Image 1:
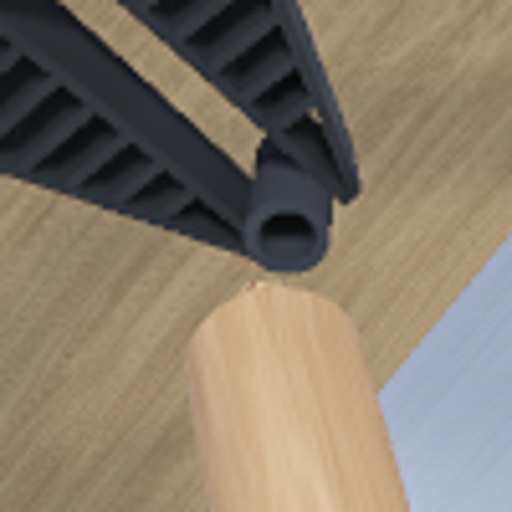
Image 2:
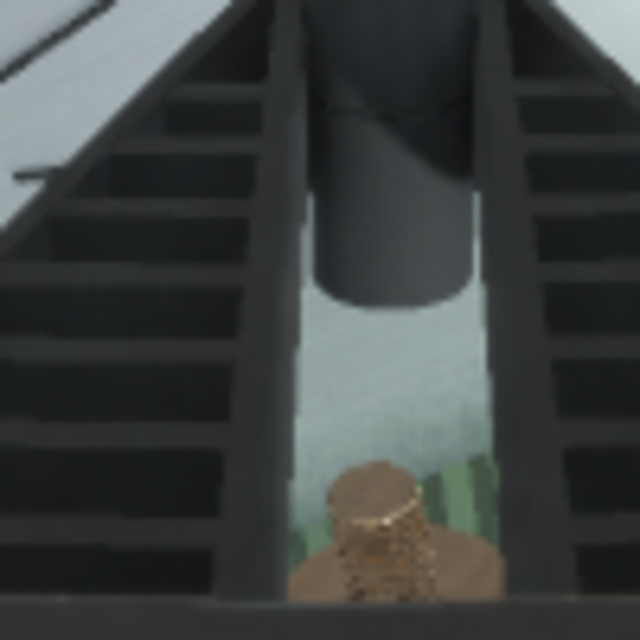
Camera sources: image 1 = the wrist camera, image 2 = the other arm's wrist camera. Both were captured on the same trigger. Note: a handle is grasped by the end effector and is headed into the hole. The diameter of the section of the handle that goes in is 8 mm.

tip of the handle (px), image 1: (260, 304)
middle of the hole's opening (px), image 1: (287, 237)
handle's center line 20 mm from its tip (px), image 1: (279, 387)
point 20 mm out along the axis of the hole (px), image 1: (280, 307)
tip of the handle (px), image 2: (371, 489)
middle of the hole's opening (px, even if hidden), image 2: (391, 271)
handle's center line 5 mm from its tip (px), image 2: (380, 532)
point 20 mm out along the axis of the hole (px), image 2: (394, 478)
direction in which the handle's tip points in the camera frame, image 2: [-0.13, -0.89, -0.44]
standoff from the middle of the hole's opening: 19.7 mm
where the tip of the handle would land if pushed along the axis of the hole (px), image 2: (368, 283)
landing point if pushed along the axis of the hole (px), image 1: (268, 235)
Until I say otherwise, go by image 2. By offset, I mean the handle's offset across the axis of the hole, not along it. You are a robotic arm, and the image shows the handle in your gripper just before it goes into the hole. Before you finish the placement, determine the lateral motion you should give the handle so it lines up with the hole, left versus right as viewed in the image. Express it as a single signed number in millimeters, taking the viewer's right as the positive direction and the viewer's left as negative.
+1.9 mm
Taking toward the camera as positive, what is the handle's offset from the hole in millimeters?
2.0 mm
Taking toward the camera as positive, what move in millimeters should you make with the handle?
-2.0 mm
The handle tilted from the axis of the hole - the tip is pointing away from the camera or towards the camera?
towards
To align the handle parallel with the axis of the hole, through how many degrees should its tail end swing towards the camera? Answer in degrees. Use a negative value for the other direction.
+7
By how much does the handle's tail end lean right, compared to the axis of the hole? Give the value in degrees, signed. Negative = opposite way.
+8
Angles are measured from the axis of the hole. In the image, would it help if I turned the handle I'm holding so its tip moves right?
Yes
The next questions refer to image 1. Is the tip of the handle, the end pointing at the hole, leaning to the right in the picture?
No
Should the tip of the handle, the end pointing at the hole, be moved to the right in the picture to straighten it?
Yes
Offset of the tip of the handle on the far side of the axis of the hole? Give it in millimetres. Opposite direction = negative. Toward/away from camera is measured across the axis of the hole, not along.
0.0
